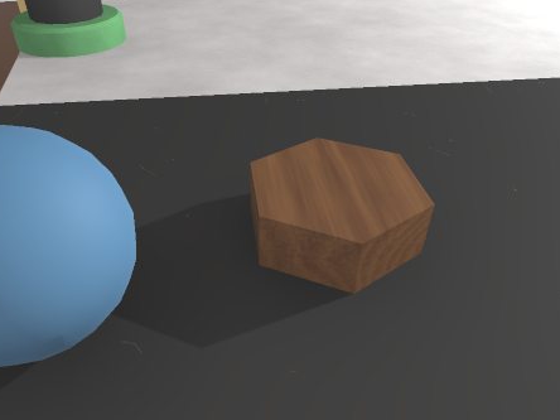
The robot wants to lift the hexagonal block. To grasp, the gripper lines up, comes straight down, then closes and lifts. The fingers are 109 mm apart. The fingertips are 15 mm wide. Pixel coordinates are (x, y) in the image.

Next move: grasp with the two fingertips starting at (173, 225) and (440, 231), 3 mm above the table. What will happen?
It's held firmly, and lifts cleanly.
